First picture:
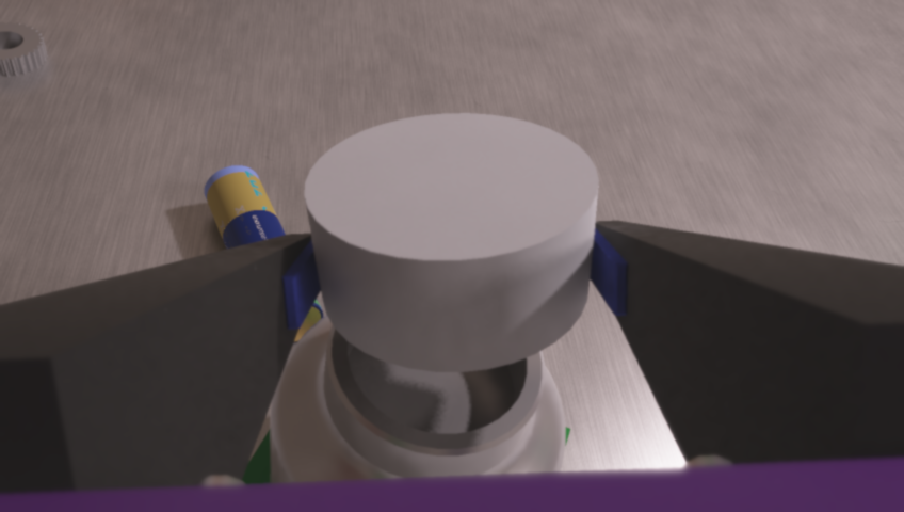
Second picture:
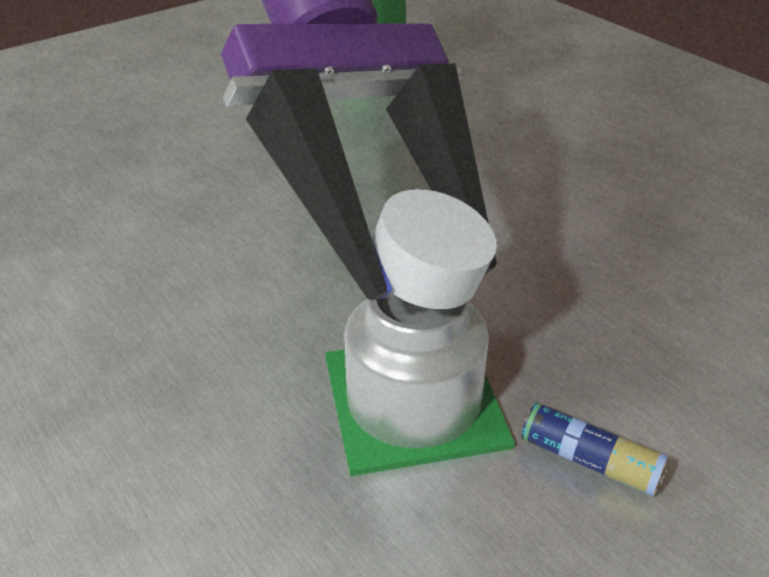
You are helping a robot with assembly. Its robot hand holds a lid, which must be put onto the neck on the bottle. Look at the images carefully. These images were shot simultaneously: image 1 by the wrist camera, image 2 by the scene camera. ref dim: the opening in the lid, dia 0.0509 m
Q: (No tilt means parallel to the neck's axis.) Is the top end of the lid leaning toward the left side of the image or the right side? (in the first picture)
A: Left side
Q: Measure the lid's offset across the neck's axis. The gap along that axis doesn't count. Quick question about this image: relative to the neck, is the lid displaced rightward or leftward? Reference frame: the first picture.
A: It's displaced leftward.
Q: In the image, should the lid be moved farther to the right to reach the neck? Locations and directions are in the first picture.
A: Yes
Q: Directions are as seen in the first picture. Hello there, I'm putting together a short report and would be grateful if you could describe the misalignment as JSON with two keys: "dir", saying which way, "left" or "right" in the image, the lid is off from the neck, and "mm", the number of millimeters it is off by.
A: {"dir": "left", "mm": 0.9}
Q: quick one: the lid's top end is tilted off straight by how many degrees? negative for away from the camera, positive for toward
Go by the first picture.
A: -9°
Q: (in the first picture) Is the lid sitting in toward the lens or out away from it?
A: out
